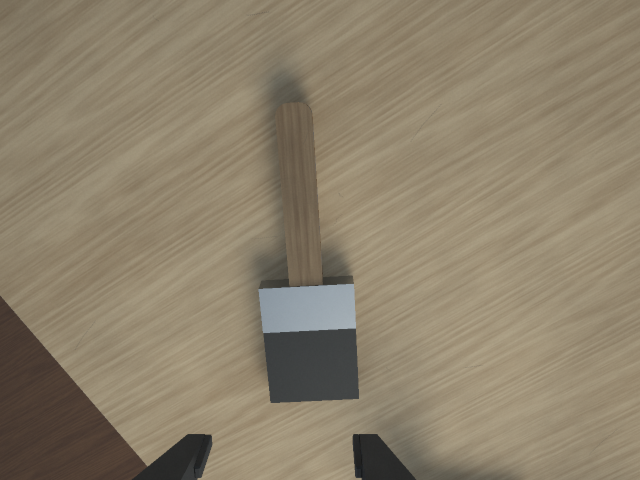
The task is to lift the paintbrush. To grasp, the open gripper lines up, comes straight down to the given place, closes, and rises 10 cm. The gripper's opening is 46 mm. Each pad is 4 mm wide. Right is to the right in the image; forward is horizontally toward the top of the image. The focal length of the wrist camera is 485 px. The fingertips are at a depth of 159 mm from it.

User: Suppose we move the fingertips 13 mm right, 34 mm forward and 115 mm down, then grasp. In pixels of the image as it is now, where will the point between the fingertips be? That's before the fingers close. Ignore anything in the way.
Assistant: [324, 242]

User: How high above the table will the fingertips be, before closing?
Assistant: 6 mm

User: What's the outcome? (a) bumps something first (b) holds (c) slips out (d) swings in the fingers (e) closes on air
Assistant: b

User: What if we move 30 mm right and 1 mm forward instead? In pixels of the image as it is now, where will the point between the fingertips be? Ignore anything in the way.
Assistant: [374, 437]

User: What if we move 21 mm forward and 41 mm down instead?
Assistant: [289, 325]

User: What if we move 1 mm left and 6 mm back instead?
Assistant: [280, 455]
